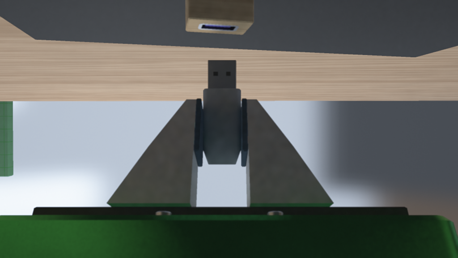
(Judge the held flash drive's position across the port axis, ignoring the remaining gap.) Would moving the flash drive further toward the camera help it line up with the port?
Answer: Yes
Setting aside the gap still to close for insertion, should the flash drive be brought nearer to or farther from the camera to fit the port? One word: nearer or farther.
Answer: nearer
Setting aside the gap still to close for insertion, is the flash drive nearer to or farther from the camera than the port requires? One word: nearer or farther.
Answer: farther
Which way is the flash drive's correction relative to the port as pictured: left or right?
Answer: Left
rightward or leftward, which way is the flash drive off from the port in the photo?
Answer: rightward
